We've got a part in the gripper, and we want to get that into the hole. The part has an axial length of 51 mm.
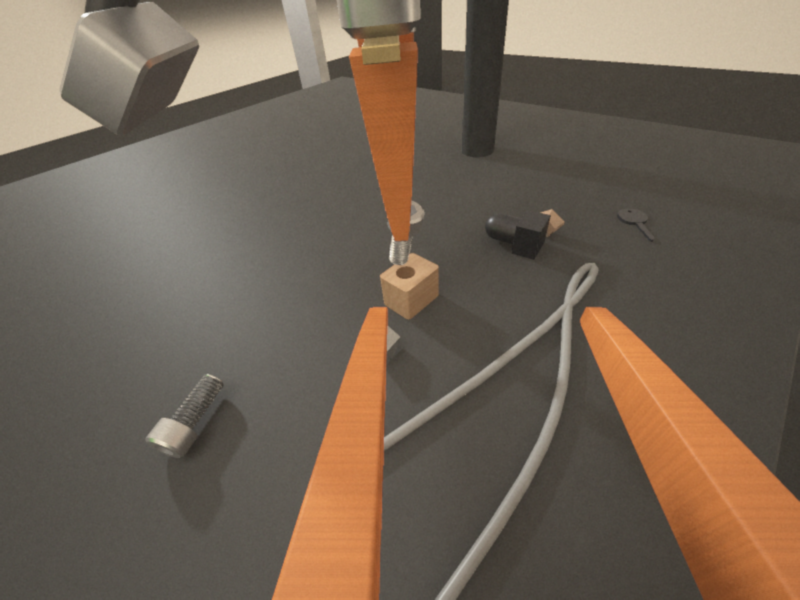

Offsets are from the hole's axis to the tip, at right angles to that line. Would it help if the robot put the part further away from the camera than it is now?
No
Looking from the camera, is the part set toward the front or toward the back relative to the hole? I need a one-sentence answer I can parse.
It is set toward the back.
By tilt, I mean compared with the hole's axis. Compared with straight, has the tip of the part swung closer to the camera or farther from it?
farther
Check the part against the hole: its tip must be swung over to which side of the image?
Right
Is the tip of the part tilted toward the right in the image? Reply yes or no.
no
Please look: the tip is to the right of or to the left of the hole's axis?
Left
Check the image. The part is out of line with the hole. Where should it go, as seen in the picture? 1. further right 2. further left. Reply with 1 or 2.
1
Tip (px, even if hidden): (398,258)
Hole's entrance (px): (405,272)
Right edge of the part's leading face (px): (407,259)
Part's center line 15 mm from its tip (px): (400,245)
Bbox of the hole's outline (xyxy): [395, 266, 415, 279]
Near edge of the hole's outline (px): (406,278)
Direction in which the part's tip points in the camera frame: [-0.12, 0.58, 0.81]
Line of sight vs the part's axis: 43°
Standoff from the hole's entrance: 11 mm
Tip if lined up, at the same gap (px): (404,262)
